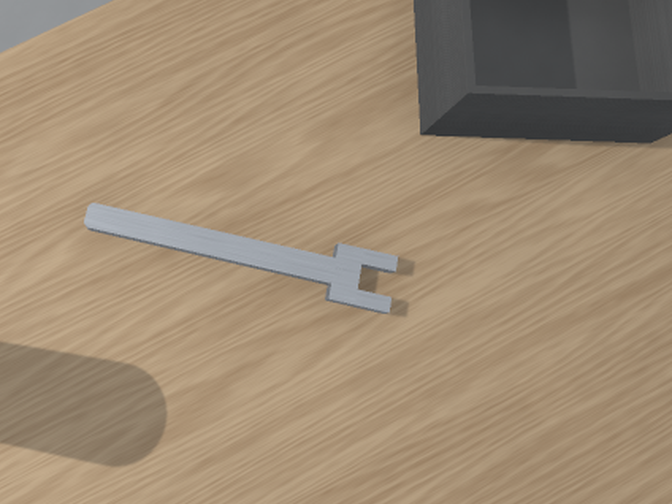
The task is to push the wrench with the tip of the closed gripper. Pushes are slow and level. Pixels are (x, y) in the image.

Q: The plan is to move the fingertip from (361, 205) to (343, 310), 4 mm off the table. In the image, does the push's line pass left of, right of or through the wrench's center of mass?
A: Right of it

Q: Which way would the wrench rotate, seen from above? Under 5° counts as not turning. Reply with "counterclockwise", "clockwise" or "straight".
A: clockwise
